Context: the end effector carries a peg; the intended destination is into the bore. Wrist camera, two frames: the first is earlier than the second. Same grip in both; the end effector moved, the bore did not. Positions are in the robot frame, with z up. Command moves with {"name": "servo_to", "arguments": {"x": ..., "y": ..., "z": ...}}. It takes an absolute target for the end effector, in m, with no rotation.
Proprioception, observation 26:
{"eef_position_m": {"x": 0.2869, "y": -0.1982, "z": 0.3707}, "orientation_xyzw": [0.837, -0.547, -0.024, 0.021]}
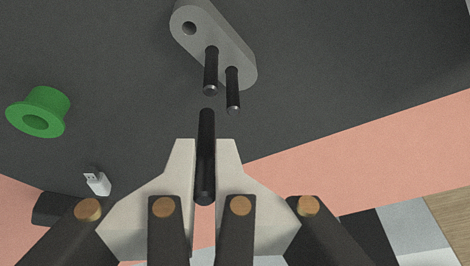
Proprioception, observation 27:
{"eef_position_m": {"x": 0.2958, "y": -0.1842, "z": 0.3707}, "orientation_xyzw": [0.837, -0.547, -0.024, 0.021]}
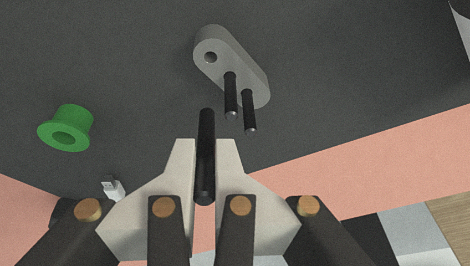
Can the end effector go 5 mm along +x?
{"name": "servo_to", "arguments": {"x": 0.3008, "y": -0.1842, "z": 0.3707}}

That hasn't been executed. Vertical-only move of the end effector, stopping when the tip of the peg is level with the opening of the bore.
{"name": "servo_to", "arguments": {"x": 0.2958, "y": -0.1842, "z": 0.3356}}

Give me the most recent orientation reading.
[0.837, -0.547, -0.024, 0.021]

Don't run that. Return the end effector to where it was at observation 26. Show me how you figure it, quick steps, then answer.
Now at {"x": 0.2958, "y": -0.1842, "z": 0.3707}
Move by {"x": -0.0089, "y": -0.0140, "z": 0.0000}
x: 0.2958 - 0.0089 = 0.2869
y: -0.1842 - 0.0140 = -0.1982
z: 0.3707 + 0.0000 = 0.3707
=> {"name": "servo_to", "arguments": {"x": 0.2869, "y": -0.1982, "z": 0.3707}}
